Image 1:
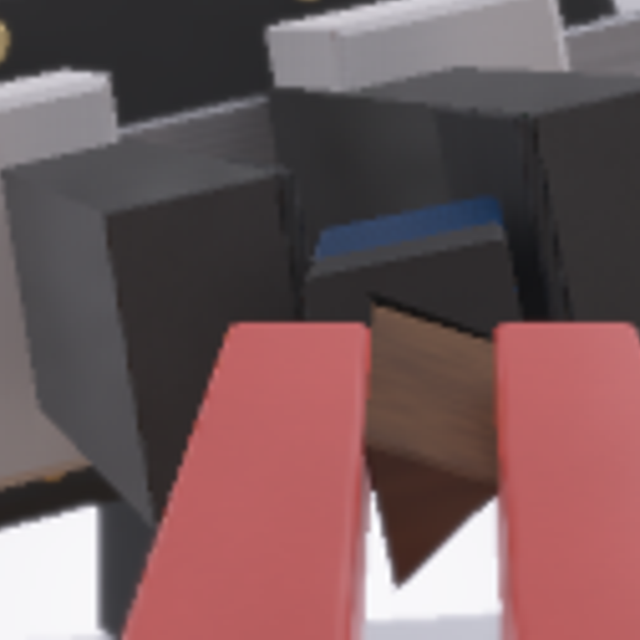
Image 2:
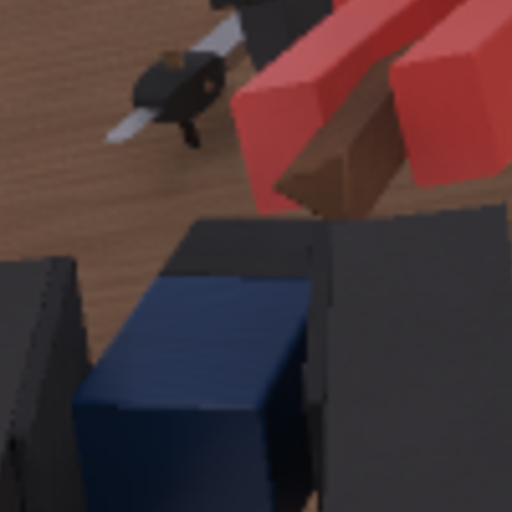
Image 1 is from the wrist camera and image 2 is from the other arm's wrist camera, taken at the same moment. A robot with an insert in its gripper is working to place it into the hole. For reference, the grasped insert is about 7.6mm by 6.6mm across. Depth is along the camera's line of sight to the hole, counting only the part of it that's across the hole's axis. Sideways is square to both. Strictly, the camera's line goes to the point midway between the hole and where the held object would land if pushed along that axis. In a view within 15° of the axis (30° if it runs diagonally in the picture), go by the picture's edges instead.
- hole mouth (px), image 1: (421, 355)
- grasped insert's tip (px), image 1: (425, 360)
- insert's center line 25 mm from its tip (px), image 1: (422, 489)
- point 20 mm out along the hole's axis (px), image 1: (419, 418)
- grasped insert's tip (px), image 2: (322, 192)
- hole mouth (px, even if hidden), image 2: (286, 289)
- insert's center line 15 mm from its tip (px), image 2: (377, 119)
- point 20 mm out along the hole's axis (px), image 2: (360, 163)
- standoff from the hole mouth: 12 mm
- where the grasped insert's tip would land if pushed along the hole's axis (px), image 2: (275, 270)
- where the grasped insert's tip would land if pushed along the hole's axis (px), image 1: (426, 327)
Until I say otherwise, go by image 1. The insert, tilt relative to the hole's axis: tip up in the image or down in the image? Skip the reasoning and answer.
up
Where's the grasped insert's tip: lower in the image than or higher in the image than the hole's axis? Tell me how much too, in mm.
higher, 2 mm
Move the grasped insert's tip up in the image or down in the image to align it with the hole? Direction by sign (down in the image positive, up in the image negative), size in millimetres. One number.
2
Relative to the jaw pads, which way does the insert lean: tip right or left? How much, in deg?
0°
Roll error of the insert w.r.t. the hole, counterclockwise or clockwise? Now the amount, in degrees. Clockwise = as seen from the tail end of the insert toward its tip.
counterclockwise, 2°
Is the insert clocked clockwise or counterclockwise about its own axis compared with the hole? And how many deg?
counterclockwise, 2°
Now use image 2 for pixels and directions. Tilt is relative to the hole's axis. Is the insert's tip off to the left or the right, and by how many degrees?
The left, 3°
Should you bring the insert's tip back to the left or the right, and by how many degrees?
The right, 3°
